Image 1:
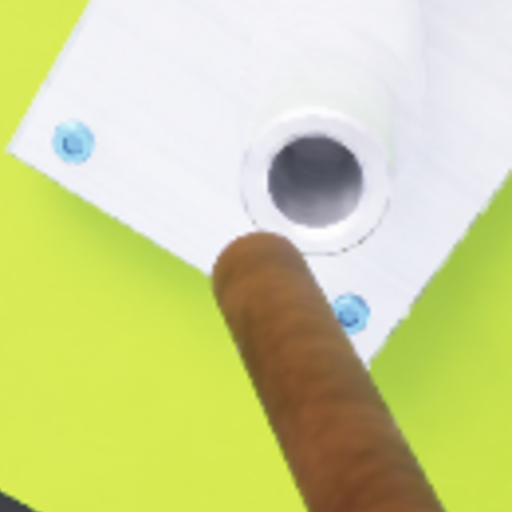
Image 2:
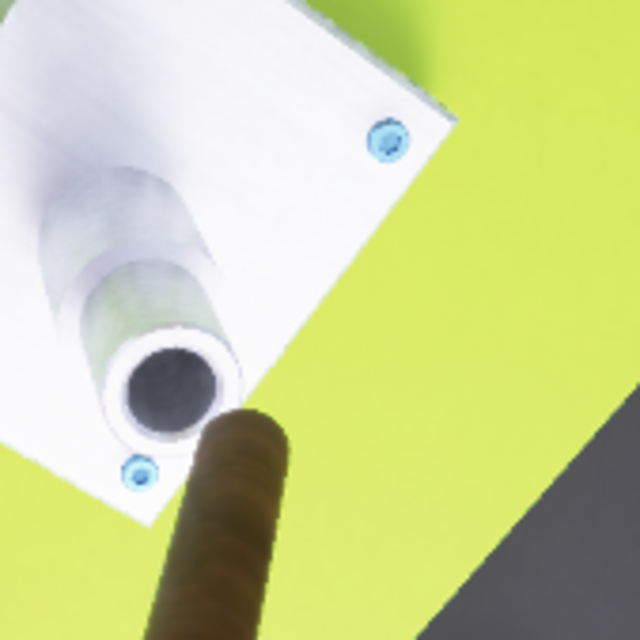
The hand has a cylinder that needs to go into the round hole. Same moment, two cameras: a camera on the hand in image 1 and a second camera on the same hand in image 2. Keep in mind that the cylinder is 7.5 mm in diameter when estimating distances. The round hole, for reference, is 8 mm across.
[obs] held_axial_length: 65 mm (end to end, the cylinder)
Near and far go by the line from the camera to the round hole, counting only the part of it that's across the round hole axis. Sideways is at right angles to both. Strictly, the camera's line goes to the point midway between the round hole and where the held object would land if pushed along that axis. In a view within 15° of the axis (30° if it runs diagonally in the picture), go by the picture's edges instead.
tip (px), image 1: x=259, y=277
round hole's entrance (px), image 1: x=315, y=185
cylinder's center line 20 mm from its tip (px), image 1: x=315, y=392
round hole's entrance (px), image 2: x=172, y=393
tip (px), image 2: x=243, y=451
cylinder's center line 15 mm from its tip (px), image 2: x=223, y=539
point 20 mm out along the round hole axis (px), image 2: x=211, y=495
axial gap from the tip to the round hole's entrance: 15.3 mm
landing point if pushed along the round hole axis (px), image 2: x=210, y=377
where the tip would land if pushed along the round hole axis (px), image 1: x=275, y=202
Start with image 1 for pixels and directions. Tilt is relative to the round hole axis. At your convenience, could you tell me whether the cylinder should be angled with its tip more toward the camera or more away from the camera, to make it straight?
Toward
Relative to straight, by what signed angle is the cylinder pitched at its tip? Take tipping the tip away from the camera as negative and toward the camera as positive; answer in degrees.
-4.3°
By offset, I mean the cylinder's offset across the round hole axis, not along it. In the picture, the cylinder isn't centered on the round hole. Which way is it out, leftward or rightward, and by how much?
Leftward, 2.9 mm
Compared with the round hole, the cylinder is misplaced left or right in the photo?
Left
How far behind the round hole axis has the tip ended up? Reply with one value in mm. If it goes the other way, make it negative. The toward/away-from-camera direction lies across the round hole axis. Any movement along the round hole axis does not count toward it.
2.1
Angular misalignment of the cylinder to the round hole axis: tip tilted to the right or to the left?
left
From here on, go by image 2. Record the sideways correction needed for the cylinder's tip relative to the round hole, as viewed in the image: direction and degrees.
Left, 15.1°
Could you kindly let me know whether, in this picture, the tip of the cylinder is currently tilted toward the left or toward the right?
The tip is tilted toward the right.
